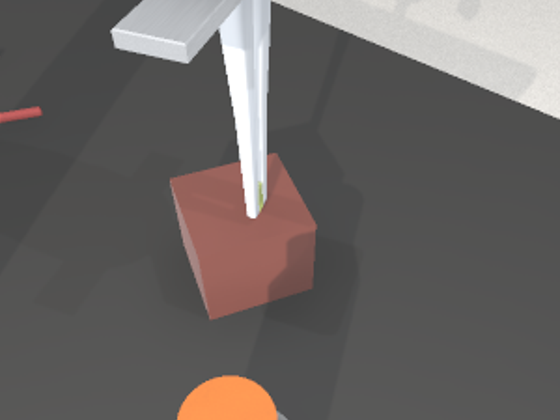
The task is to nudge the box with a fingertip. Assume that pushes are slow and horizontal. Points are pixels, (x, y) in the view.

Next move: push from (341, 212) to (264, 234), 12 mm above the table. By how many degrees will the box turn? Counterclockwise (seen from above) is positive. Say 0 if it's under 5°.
6
